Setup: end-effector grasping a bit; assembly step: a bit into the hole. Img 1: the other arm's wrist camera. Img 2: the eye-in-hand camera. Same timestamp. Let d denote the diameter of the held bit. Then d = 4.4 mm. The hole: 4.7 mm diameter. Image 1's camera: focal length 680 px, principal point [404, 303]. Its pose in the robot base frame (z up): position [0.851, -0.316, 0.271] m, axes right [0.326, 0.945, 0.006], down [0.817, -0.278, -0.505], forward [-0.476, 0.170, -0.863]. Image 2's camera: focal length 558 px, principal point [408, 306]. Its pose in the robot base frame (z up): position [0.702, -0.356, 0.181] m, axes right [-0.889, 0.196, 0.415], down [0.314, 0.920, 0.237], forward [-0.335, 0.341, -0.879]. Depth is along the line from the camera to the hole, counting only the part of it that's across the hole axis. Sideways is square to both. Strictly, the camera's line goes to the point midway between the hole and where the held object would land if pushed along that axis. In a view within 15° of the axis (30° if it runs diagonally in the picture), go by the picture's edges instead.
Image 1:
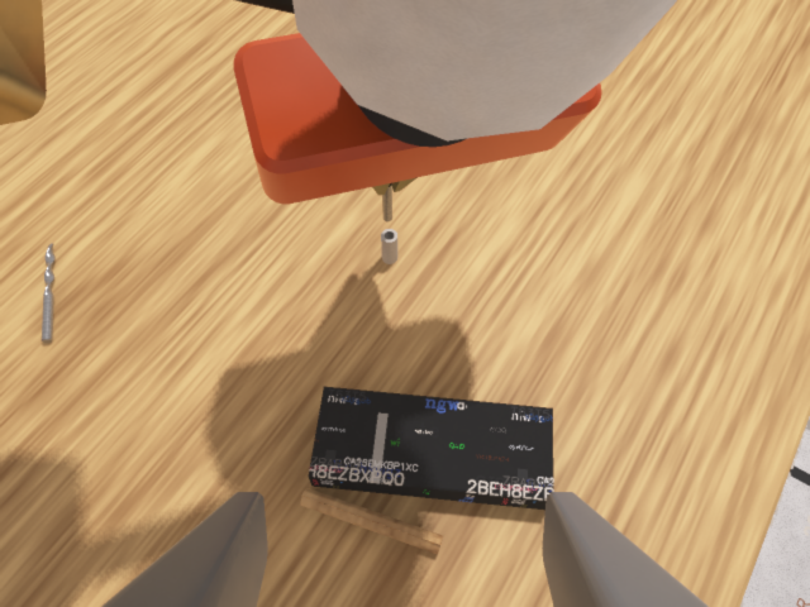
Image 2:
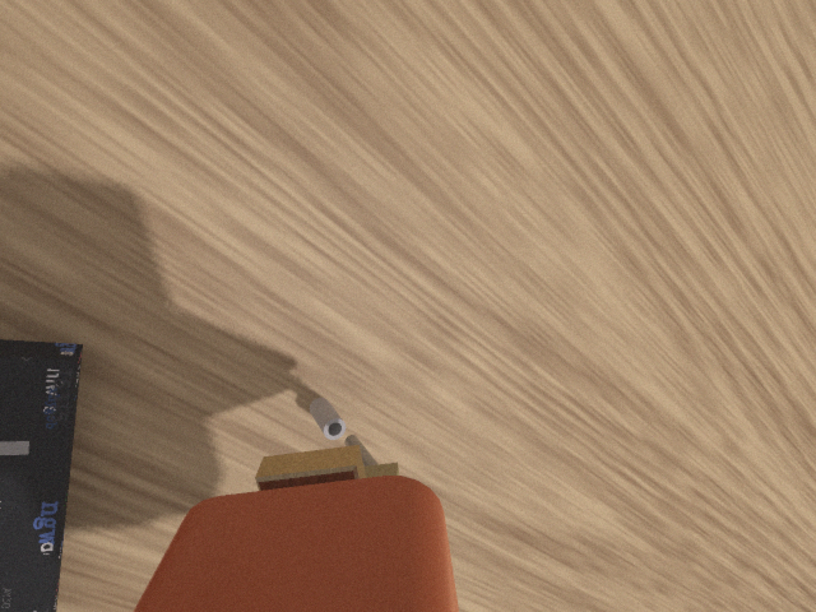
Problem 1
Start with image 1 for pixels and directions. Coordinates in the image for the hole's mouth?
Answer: [389, 235]

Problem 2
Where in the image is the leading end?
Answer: [387, 218]

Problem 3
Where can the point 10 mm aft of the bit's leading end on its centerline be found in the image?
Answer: [387, 204]

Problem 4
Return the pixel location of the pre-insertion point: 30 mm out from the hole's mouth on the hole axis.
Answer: [388, 193]

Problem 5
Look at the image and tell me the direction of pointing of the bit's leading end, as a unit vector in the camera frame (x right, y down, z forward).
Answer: [0.00, 0.52, 0.85]

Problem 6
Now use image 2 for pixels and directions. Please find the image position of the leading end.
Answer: [350, 440]

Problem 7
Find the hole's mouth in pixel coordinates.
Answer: [334, 429]

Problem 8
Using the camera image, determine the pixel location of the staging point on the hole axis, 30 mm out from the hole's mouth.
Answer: [366, 474]

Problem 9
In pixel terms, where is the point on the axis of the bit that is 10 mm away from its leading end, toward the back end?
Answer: [362, 455]

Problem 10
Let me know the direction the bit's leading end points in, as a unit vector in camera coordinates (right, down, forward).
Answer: [-0.43, -0.23, 0.87]

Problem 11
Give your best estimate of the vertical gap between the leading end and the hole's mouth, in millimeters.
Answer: 10.1

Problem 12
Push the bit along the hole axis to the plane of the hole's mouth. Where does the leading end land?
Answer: [340, 427]

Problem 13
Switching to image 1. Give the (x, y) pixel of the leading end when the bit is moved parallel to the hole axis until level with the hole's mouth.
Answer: [388, 231]

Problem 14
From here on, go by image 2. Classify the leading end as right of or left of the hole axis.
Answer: right

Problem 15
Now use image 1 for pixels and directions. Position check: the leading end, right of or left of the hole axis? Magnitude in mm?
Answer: 0.5 mm left
